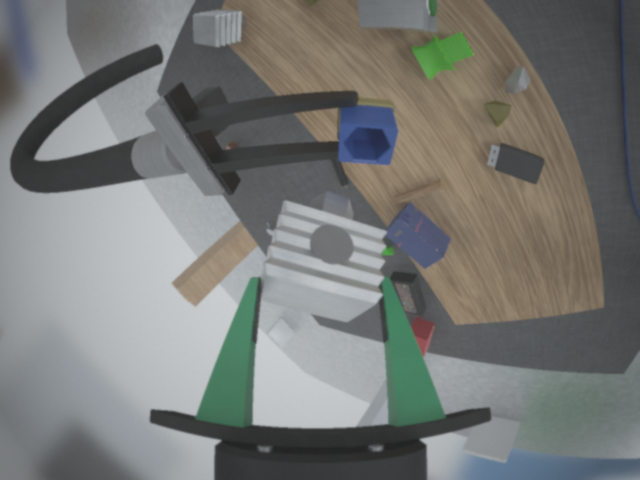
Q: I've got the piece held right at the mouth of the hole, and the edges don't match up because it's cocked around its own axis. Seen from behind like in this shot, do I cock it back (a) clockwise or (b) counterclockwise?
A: b
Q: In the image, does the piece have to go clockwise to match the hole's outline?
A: No.
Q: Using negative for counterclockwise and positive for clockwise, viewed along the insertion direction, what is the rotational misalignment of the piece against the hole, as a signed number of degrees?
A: +14°
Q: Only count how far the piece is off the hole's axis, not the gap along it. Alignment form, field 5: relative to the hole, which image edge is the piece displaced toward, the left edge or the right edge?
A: Left edge
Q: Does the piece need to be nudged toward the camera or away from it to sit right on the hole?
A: Toward it
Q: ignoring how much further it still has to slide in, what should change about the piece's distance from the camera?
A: make it closer
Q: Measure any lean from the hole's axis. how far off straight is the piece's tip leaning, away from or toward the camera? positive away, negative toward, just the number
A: +2°
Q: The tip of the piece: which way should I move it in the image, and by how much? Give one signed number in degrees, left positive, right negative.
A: 6°
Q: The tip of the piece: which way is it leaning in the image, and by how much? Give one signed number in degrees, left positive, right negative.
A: -6°
